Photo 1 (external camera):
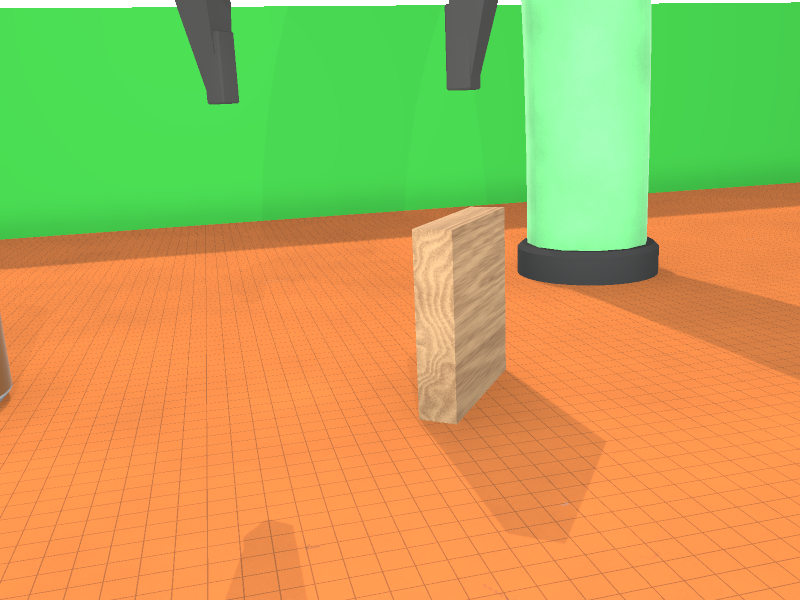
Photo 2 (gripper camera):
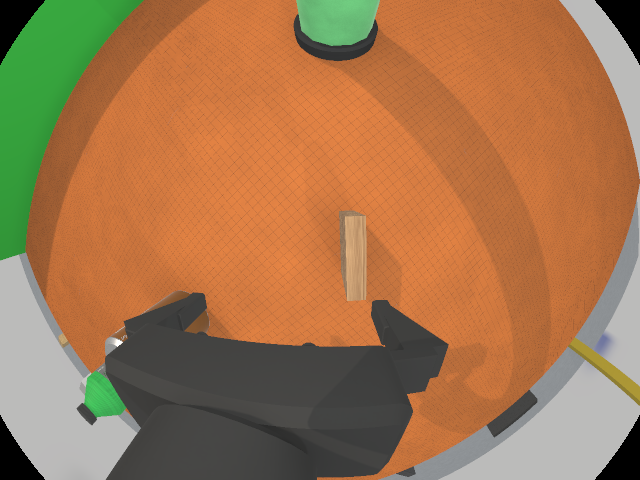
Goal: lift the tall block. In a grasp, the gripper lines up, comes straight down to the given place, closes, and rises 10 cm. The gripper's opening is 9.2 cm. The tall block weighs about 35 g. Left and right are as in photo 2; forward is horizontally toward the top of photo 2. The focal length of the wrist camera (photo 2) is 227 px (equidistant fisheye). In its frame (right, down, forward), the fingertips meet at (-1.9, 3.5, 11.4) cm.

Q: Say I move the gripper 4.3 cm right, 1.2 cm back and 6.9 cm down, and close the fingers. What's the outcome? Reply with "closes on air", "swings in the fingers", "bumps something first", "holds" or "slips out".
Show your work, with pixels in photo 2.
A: Open fingertips: (295, 281) and (404, 281)
Their height above the table: 4.3 cm
Way in: clear.
The fingers overlap it by 2.5 cm from their tips.
Width at the pads: 1.3 cm
Once gripped, the pads press on it head-on.
Weight: about 35 g
Center of mass: (351, 249), 2.6 cm horizontally from the middle of where it's gripped
The pads can hold that.
Answer: holds
